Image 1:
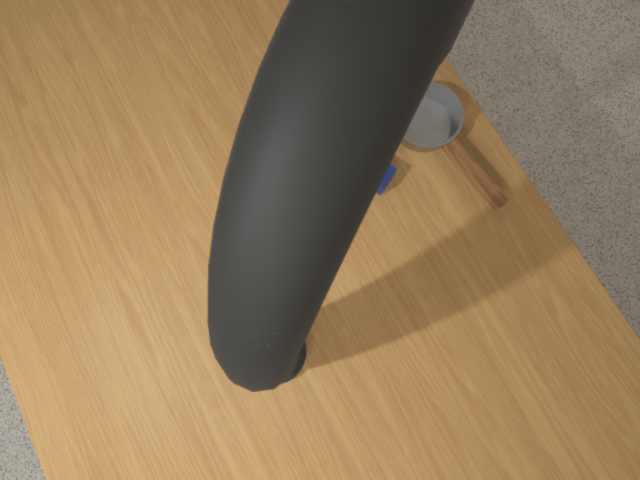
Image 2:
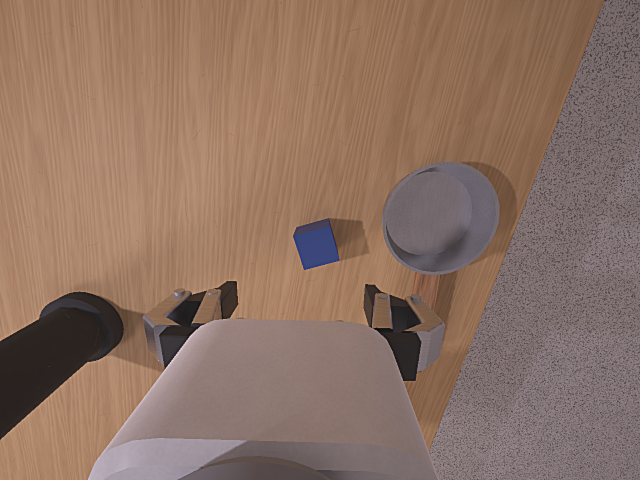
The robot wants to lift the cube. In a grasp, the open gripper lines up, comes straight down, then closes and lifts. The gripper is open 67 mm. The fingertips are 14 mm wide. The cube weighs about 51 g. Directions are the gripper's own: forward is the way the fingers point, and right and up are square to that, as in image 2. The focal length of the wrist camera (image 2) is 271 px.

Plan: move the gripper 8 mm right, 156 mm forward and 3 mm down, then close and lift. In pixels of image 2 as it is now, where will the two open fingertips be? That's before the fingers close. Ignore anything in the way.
[288, 228] and [349, 229]

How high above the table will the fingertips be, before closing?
15 mm

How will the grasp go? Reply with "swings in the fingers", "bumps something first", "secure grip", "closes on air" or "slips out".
secure grip
